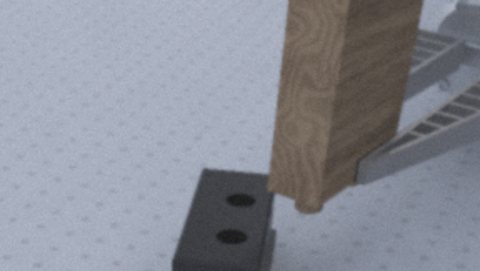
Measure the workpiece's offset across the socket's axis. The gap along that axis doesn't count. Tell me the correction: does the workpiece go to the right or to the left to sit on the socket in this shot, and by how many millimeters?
To the left, 28.0 millimeters
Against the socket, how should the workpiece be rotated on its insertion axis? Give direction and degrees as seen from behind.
Anticlockwise 28°
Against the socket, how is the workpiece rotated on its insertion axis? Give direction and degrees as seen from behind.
Clockwise 28°
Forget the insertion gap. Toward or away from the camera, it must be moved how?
Toward the camera
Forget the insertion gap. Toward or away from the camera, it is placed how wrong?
Too far away from the camera
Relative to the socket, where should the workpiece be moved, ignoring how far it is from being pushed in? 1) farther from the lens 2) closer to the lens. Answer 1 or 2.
2
